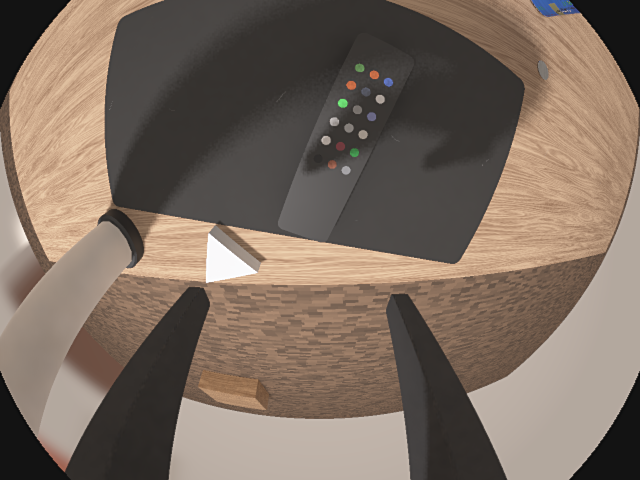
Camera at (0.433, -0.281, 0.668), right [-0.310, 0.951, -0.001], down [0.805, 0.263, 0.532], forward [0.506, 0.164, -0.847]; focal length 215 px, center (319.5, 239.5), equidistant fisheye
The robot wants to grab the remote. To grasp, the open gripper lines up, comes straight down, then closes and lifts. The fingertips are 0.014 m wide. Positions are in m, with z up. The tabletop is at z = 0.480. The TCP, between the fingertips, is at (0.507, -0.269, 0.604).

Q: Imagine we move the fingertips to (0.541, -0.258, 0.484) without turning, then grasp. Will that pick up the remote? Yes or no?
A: No

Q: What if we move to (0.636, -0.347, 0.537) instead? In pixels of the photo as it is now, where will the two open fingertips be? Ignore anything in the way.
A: (174, 304) and (241, 314)

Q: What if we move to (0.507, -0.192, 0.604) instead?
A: (354, 330) and (481, 315)

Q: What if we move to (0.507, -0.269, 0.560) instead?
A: (233, 245) and (371, 248)

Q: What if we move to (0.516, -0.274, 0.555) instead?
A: (229, 250) and (357, 253)

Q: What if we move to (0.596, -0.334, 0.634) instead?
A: (134, 365) and (230, 396)

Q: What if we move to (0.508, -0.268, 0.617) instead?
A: (200, 319) and (396, 326)

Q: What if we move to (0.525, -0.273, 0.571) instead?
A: (221, 275) and (355, 280)

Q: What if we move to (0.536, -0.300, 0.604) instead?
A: (166, 310) and (307, 327)
